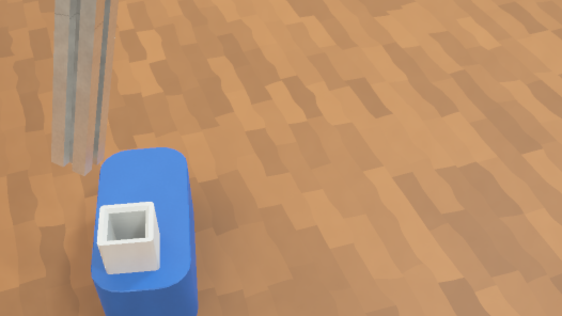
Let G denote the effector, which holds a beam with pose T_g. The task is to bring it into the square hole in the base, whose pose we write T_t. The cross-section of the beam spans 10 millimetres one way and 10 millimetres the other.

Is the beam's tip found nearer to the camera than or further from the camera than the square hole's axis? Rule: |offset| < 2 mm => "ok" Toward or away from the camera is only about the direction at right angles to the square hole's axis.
ok
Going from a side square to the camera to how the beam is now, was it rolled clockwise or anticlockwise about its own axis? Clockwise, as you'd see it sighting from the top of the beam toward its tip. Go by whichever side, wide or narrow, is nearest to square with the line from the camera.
clockwise
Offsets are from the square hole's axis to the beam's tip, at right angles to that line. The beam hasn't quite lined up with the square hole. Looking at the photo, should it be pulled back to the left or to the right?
It should be pulled back to the right.
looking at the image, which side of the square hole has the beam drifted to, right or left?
left
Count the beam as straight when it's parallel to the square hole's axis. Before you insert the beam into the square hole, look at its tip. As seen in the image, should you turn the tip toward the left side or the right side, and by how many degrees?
The right side, 17 degrees
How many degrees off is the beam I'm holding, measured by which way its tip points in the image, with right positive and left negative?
-17°
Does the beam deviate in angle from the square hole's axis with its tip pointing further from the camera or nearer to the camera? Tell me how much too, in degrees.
nearer, 2°
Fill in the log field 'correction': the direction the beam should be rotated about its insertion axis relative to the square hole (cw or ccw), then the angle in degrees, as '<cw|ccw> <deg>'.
ccw 26
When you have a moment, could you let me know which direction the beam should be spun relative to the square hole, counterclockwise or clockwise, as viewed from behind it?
Counterclockwise
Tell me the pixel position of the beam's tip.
(77, 160)
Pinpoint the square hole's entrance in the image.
(125, 222)
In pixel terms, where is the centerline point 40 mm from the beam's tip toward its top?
(86, 12)
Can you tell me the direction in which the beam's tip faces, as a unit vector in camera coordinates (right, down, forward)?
[-0.22, 0.70, 0.68]
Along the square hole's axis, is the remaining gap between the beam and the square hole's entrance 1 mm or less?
no
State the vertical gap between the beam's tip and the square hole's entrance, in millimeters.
29 mm
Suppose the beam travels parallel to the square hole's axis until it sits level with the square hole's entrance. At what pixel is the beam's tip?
(100, 233)
